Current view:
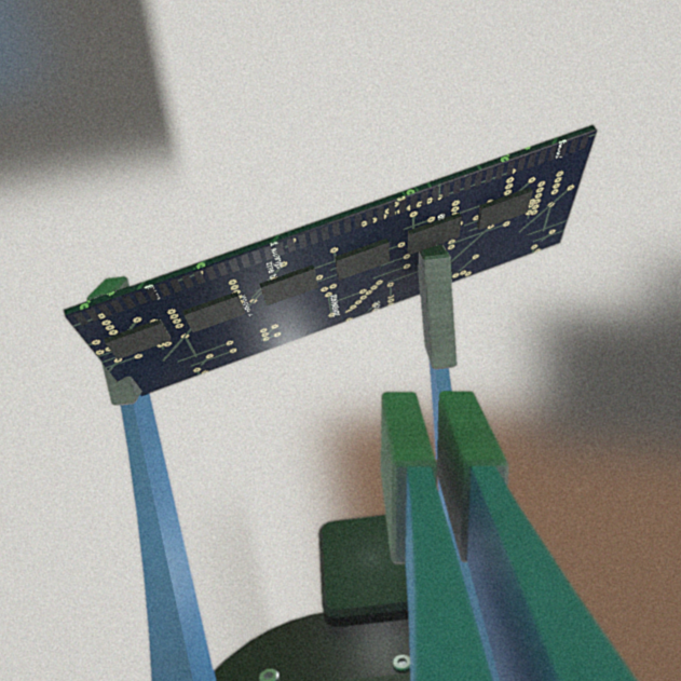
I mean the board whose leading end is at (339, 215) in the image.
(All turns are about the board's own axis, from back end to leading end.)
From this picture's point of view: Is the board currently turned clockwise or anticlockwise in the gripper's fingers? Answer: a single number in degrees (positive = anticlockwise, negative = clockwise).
15
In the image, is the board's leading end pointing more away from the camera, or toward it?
Toward
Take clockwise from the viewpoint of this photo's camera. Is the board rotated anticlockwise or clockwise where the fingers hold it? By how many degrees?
Anticlockwise, 15 degrees
